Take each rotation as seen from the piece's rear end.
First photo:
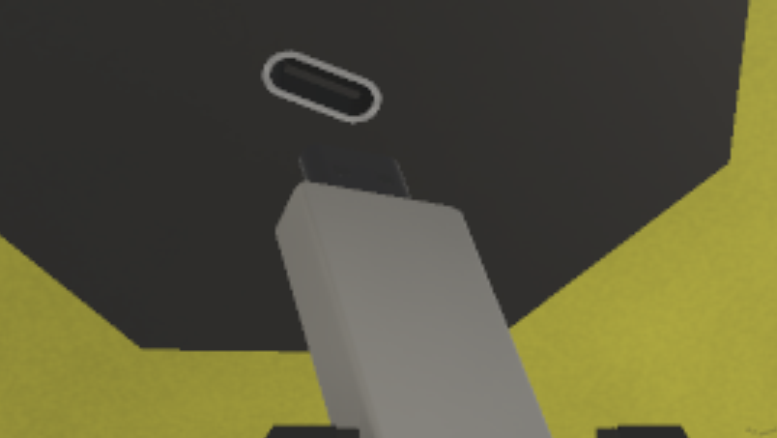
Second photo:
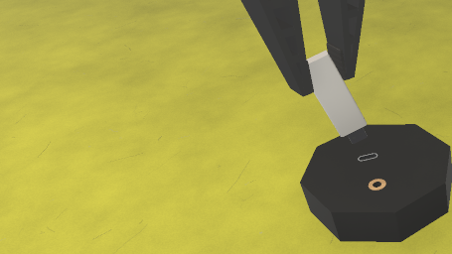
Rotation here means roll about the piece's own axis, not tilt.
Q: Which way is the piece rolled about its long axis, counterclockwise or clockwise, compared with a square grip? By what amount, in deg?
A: clockwise, 25°
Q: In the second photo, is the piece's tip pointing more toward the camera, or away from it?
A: away
